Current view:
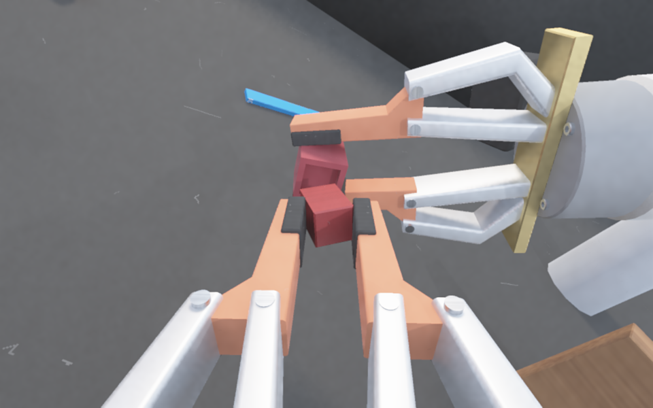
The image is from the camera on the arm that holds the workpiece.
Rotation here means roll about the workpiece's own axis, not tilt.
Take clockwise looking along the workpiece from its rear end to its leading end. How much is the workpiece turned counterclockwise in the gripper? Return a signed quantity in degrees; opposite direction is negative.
3
